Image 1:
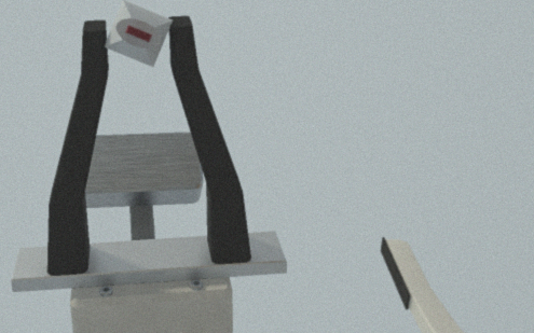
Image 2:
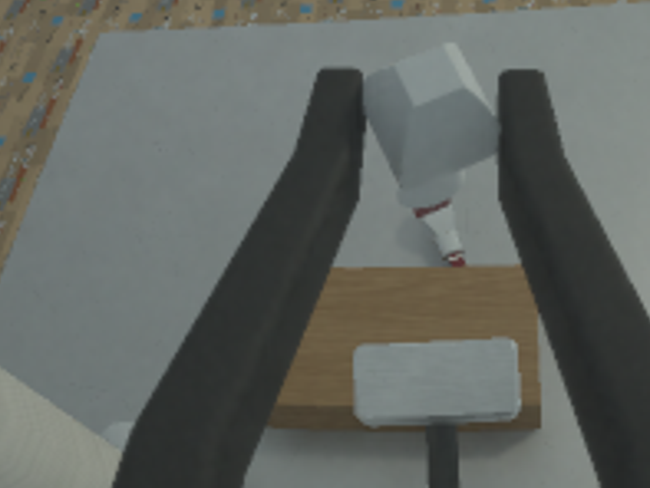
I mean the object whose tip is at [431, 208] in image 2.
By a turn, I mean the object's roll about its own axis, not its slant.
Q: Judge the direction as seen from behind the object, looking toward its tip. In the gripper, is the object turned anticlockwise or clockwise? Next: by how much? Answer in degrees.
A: Anticlockwise, 25°
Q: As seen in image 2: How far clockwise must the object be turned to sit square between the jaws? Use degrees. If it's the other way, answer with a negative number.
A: 25
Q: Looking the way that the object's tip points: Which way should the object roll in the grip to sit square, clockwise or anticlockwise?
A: Clockwise
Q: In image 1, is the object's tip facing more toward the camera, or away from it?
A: Toward
